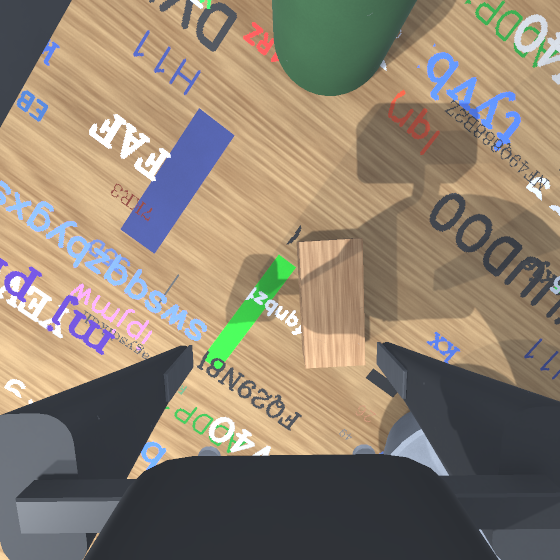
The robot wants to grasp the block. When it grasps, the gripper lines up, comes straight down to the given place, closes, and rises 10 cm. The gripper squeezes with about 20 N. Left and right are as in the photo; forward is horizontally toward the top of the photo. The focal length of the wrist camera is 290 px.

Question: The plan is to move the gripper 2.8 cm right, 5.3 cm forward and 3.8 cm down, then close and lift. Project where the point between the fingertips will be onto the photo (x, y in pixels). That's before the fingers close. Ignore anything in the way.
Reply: (327, 251)

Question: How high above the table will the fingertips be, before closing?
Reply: 0.9 cm

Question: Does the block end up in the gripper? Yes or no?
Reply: Yes
